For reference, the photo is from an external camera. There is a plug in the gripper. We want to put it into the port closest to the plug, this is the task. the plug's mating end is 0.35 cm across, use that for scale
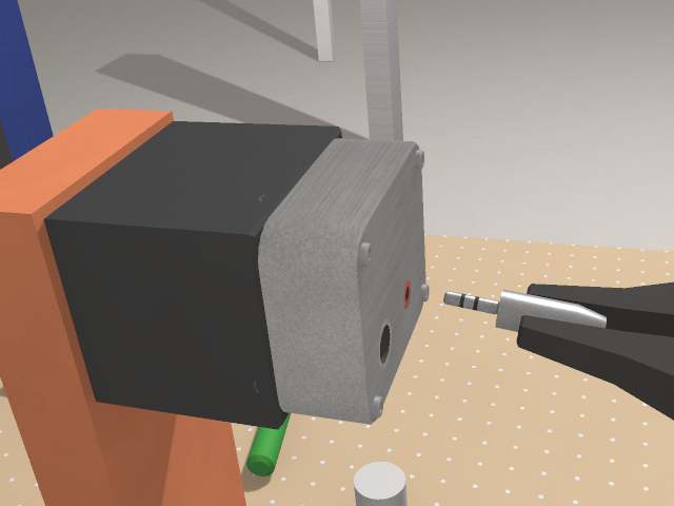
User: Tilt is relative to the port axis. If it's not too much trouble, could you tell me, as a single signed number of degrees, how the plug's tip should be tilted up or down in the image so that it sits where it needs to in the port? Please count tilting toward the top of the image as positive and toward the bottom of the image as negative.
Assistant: -6.3°
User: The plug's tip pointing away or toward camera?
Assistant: toward
